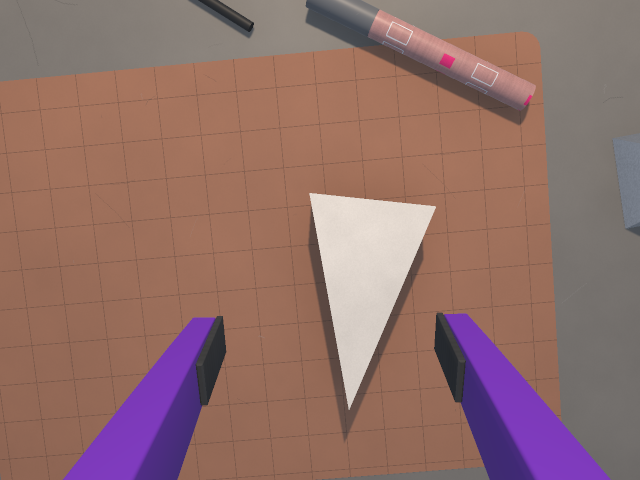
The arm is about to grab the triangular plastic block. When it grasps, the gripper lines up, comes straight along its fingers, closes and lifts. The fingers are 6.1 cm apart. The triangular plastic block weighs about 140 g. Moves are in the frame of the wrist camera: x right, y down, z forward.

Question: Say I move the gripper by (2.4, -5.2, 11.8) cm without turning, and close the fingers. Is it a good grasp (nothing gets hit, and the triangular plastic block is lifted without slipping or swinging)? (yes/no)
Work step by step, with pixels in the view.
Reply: Open fingertips: (312, 193) and (427, 191)
Their height above the table: 4.0 cm
Way in: a finger hits the triangular plastic block at (312, 205).
Answer: no

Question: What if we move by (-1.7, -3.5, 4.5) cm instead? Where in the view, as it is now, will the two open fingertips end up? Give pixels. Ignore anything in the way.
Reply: (203, 221) and (362, 218)

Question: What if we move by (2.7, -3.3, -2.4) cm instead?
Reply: (316, 215) and (569, 211)

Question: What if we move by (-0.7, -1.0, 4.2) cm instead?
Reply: (228, 284) and (390, 282)

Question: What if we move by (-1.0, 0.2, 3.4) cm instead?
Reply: (216, 320) and (386, 318)

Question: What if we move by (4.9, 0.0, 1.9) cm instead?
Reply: (383, 322) and (569, 319)

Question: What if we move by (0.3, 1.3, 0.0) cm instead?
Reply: (236, 377) and (446, 374)

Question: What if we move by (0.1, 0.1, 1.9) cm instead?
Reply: (237, 324) and (422, 321)
